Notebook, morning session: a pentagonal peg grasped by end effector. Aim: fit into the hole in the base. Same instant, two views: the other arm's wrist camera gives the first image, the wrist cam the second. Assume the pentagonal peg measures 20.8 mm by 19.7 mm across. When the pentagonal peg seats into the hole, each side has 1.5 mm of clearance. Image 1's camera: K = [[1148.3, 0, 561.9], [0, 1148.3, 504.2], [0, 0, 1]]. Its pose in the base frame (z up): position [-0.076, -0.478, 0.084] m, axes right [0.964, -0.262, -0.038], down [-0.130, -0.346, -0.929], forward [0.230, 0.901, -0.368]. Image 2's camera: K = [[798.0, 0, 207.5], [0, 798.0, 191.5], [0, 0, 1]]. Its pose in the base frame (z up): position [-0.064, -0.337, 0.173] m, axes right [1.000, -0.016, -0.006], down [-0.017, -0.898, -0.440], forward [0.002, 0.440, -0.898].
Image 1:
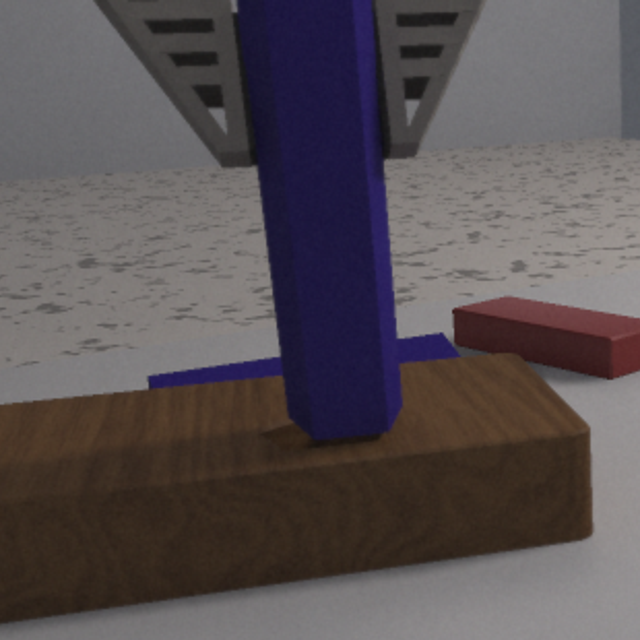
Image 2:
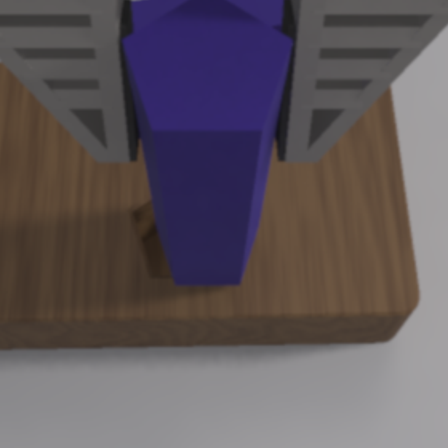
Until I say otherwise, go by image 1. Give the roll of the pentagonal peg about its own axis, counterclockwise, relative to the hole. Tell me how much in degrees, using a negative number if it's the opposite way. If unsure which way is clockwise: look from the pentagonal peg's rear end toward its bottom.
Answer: -0.9
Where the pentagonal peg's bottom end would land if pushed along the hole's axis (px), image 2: (207, 248)
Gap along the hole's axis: 2.8 mm
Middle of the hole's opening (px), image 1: (327, 427)
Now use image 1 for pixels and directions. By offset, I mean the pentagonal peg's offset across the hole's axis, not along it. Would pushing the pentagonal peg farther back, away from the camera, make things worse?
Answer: No
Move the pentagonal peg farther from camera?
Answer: Yes
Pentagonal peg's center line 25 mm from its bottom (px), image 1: (333, 281)
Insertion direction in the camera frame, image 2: [0.01, 0.44, 0.90]
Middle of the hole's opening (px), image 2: (190, 226)
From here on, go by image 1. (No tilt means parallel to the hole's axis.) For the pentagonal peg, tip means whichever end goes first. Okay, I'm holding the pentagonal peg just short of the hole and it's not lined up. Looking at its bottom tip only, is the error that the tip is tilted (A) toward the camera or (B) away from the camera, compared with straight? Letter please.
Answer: B
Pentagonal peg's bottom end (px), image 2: (207, 242)
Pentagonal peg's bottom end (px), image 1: (347, 418)
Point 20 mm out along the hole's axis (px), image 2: (187, 183)
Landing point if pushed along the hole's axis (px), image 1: (349, 433)
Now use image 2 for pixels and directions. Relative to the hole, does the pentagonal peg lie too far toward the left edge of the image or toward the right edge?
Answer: It lies too far toward the right edge.
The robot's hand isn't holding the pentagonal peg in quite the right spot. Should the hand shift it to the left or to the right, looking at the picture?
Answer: It should shift it to the left.
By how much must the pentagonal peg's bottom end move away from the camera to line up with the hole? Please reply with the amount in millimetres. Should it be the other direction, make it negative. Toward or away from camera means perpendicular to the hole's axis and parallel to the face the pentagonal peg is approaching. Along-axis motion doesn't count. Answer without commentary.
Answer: +5.0
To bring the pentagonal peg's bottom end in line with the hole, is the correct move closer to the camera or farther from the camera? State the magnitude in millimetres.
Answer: 5.0 mm farther
